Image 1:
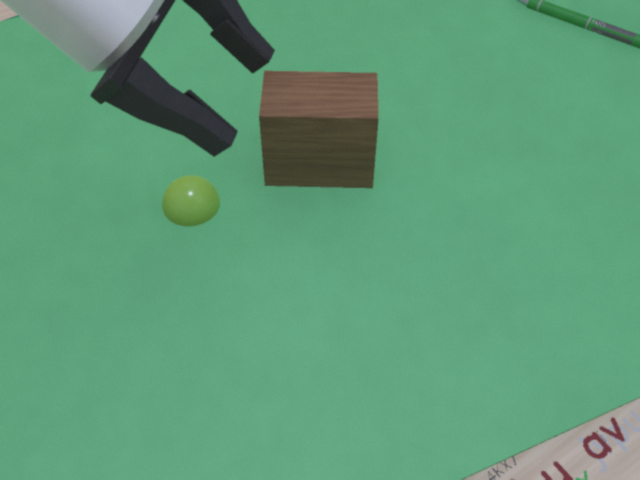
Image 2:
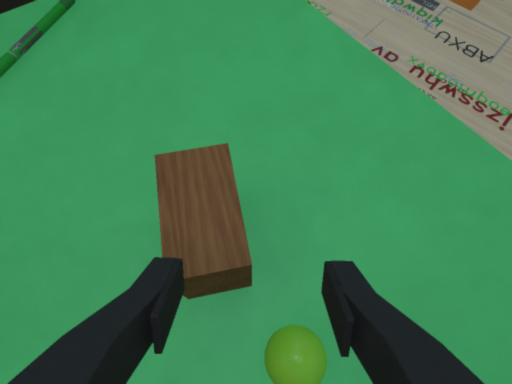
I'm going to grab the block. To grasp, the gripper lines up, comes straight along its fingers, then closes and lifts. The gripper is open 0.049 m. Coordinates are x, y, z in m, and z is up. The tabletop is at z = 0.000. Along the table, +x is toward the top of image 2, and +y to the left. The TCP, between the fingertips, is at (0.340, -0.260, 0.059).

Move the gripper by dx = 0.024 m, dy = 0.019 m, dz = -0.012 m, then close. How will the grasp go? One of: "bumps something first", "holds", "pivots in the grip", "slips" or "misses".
holds
